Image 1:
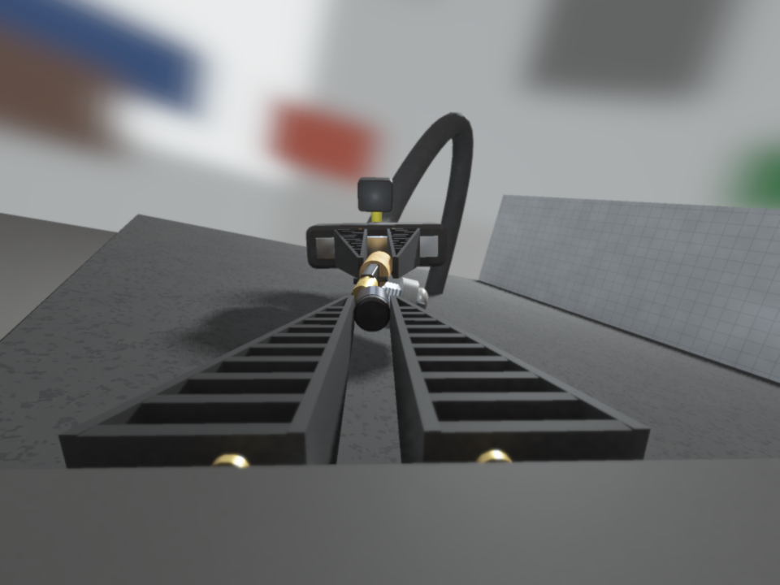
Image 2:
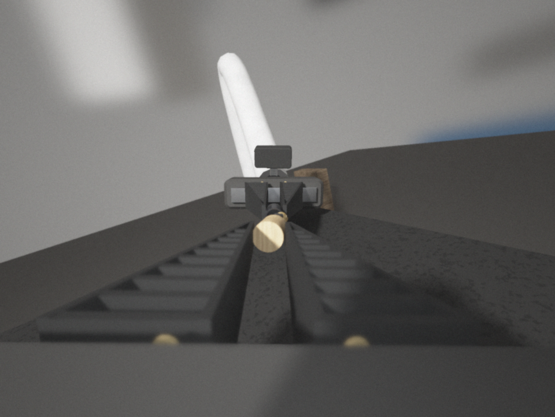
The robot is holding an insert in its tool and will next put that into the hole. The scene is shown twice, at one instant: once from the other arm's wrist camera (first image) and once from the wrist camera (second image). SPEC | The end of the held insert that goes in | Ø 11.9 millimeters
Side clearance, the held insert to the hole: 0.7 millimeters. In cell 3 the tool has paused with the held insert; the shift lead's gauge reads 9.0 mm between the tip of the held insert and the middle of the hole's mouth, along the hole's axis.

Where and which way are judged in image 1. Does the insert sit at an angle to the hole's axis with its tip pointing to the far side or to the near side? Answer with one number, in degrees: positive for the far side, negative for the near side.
5

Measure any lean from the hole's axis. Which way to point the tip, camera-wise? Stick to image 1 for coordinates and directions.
Toward the camera.

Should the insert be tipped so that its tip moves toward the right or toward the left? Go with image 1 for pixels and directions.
Its tip should move toward the right.

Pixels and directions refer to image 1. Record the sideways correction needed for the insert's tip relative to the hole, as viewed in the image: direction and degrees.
Right, 8°
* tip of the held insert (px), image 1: [361, 295]
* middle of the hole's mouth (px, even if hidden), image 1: [372, 301]
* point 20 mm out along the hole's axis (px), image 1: [372, 291]
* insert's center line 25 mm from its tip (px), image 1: [369, 282]
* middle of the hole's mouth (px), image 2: [274, 216]
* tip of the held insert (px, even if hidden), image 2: [281, 218]
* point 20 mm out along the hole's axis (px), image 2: [274, 222]
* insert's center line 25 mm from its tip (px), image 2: [277, 223]
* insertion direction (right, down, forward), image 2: [-0.02, -0.20, 0.98]
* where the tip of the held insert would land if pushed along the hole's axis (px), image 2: [280, 216]
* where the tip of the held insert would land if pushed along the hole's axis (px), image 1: [361, 300]

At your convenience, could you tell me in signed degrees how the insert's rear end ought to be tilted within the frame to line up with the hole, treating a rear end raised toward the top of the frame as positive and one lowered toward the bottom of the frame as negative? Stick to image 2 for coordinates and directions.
-4°
